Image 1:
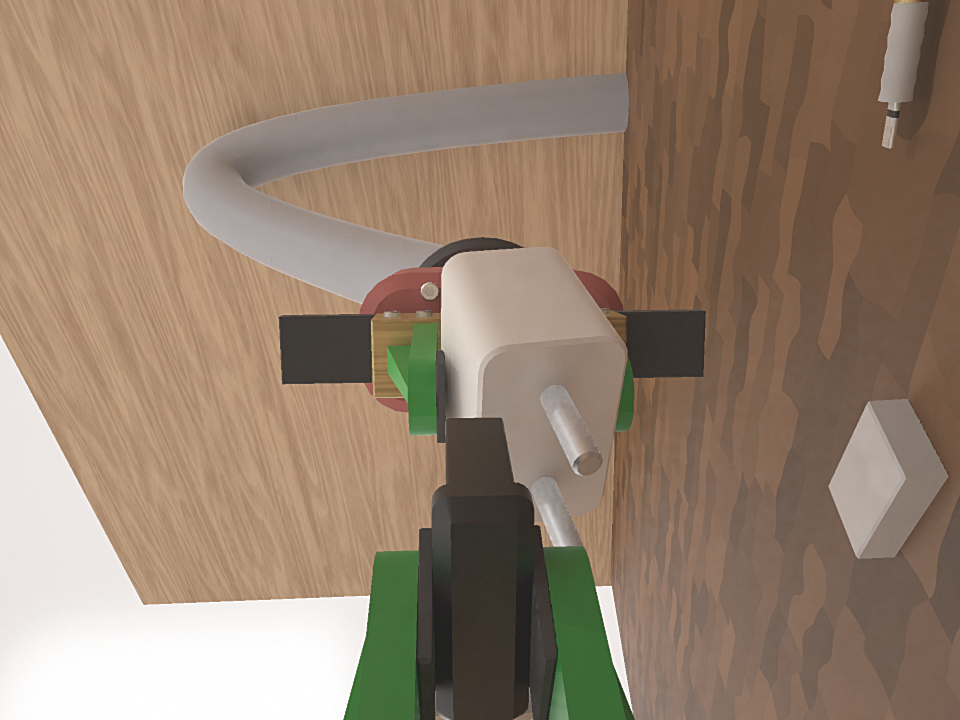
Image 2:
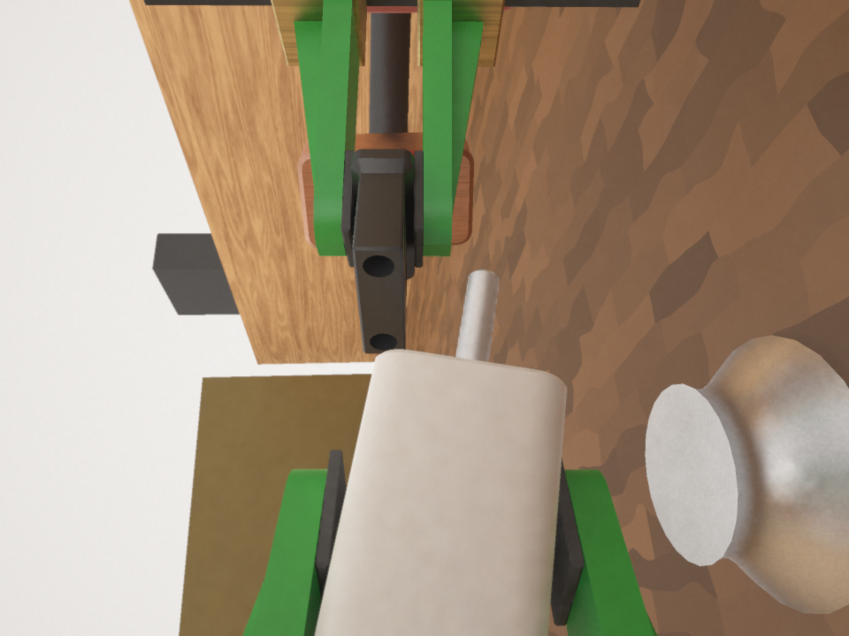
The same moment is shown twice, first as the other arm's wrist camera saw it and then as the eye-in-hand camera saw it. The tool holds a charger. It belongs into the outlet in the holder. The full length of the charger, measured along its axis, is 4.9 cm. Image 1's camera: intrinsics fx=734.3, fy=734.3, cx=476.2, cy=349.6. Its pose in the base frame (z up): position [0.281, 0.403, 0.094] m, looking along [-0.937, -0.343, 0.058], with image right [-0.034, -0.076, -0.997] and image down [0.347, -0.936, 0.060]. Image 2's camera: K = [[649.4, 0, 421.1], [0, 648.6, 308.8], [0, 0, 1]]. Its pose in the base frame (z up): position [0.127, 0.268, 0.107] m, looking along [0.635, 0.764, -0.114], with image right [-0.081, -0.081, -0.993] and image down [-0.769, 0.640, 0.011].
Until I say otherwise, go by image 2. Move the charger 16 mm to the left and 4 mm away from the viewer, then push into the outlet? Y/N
No. Tilt the charger's tail end 10° to the right and 13° toward the viewer, pivoting on its tip. Then make that move, and push it straight in.
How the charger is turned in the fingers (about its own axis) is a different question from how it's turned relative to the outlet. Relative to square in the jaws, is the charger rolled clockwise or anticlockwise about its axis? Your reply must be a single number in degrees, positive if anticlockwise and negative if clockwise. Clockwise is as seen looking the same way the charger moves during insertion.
1
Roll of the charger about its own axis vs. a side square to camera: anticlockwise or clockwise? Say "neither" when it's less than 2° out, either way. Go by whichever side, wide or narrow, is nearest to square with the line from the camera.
neither
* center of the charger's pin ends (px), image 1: (581, 515)
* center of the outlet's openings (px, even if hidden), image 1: (474, 505)
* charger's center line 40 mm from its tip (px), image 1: (511, 361)
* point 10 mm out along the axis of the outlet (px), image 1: (471, 468)
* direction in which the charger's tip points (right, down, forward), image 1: [0.21, 0.54, -0.81]
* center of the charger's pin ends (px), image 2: (480, 305)
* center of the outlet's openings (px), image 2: (381, 306)
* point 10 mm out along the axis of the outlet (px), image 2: (378, 357)
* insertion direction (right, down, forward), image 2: [0.00, -0.77, 0.64]
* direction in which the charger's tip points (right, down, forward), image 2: [0.17, -0.88, 0.44]
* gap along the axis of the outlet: 3 mm
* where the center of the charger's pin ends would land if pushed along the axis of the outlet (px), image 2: (478, 289)
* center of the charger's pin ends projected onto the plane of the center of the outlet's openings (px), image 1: (585, 529)
